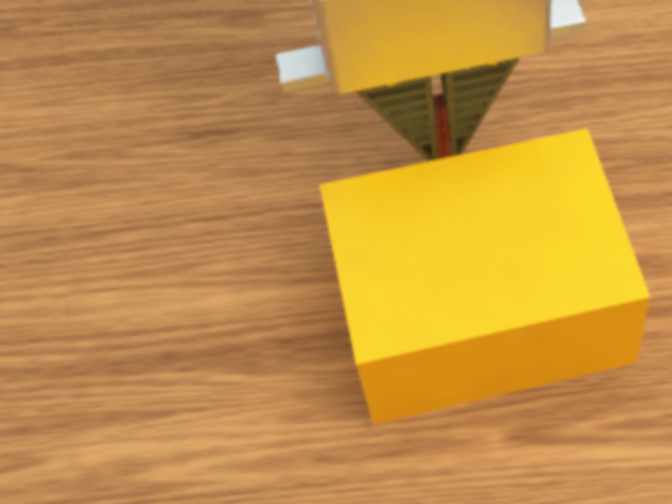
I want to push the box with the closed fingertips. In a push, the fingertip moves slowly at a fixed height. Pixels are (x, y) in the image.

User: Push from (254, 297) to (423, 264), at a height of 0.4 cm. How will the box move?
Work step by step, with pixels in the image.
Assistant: In the image, it goes mostly right.
The center of mass is at (481, 275). Projected to the push's height, it's at (482, 302).
The push's line passes above the center of mass.
Pushing right, above the center of mass, turns it clockwise.
Answer: It slides, and turns clockwise by about 25° (seen from above).
